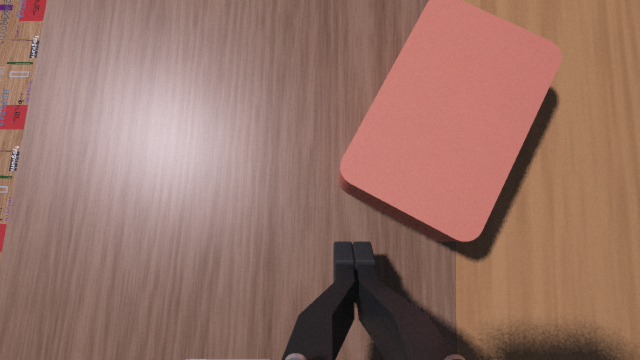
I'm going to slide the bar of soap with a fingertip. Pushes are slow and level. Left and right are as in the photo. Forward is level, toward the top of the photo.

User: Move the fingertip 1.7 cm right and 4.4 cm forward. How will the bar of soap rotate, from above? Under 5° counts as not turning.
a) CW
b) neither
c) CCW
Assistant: a

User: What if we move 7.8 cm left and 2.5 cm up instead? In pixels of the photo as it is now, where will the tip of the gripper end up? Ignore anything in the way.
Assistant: [133, 265]

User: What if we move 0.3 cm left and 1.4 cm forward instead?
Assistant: [343, 227]

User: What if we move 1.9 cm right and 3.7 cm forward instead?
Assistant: [394, 175]

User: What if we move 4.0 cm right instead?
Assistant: [447, 261]

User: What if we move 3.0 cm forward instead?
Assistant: [350, 190]
